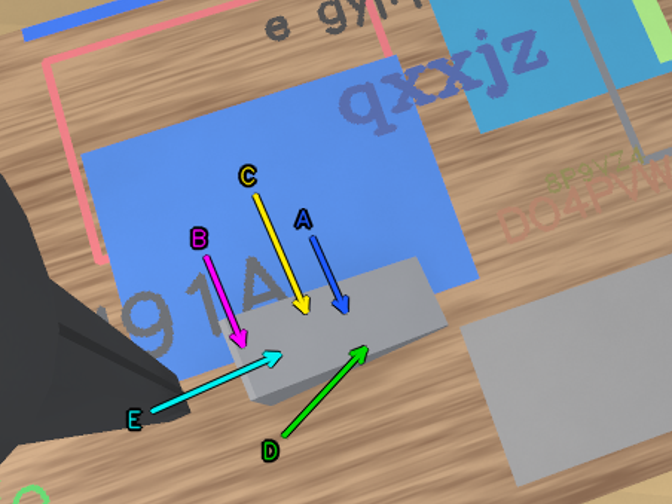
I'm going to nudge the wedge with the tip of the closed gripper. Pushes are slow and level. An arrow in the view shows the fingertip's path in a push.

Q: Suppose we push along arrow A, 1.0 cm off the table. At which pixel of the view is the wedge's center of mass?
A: (317, 337)

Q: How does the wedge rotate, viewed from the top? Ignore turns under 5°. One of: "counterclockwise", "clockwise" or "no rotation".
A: clockwise
